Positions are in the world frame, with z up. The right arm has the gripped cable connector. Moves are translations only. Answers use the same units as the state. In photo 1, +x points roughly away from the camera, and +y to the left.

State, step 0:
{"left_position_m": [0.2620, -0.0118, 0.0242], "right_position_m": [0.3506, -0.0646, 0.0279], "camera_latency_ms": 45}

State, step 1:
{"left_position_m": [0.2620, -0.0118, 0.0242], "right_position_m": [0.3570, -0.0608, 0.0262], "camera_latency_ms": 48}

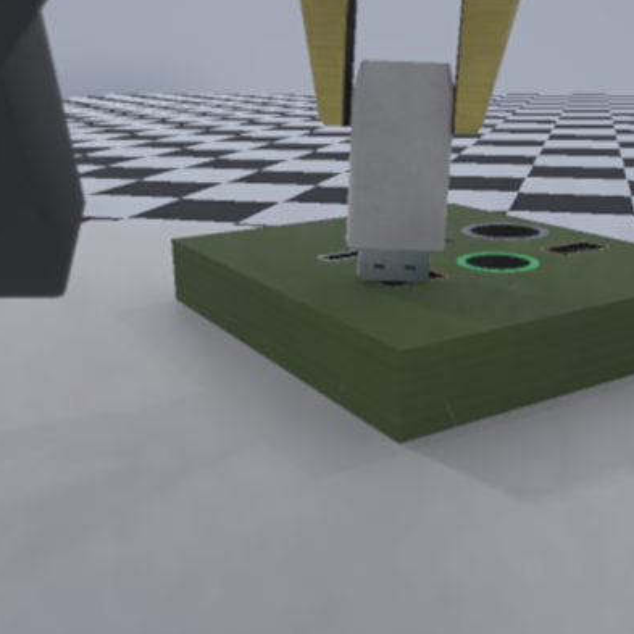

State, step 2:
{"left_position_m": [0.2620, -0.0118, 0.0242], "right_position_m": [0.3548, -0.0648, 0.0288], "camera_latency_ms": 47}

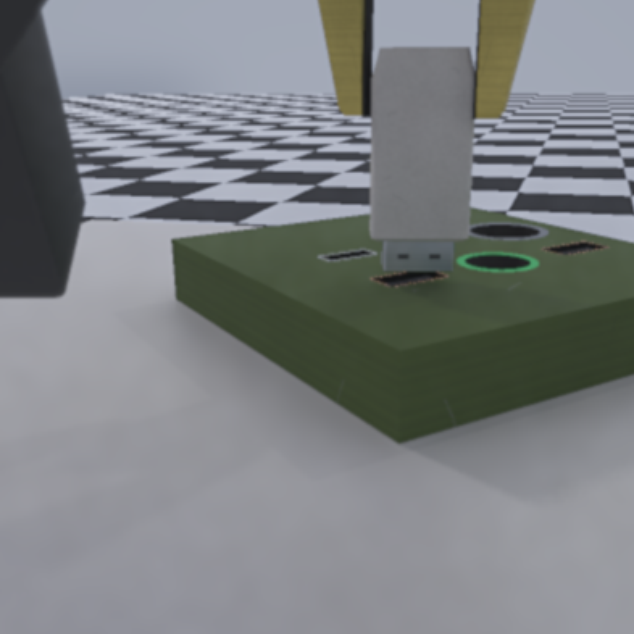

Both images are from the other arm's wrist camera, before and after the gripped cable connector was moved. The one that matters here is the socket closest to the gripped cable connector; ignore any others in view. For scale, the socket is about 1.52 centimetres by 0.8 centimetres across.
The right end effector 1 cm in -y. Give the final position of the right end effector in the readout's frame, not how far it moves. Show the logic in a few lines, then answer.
Now at [0.3548, -0.0648, 0.0288]
Move by [0.0000, -0.0100, 0.0000]
x: 0.3548 + 0.0000 = 0.3548
y: -0.0648 - 0.0100 = -0.0748
z: 0.0288 + 0.0000 = 0.0288
Answer: [0.3548, -0.0748, 0.0288]
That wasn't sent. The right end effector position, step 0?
[0.3506, -0.0646, 0.0279]
